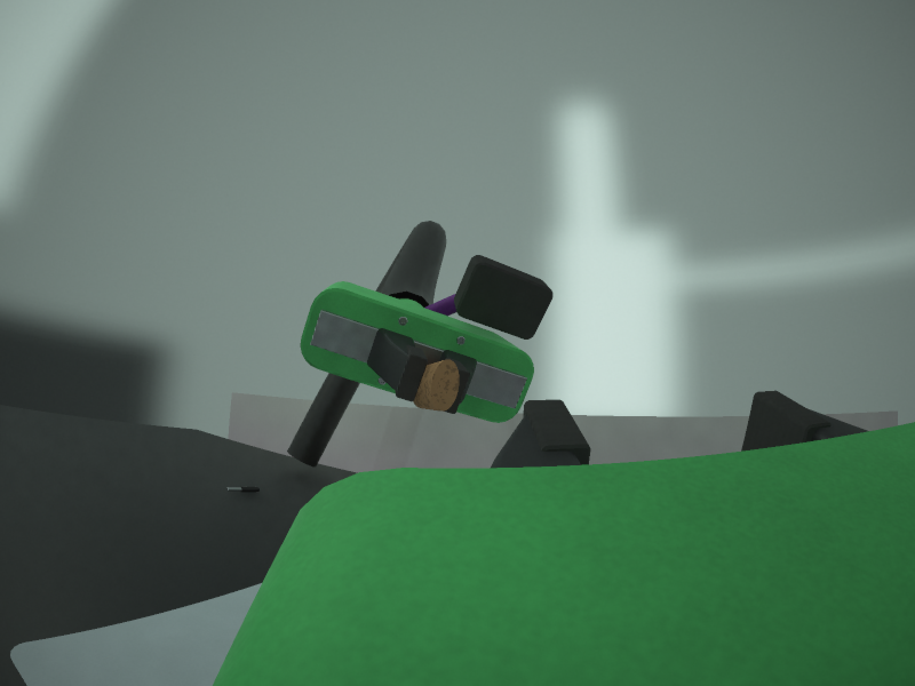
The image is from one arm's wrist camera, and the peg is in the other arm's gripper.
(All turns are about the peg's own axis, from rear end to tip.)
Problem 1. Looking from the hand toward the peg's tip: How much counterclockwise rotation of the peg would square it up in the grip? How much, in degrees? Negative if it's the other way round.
7
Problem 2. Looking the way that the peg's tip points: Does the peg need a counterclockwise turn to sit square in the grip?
Yes
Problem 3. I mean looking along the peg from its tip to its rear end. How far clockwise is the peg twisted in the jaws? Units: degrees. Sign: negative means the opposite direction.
-7
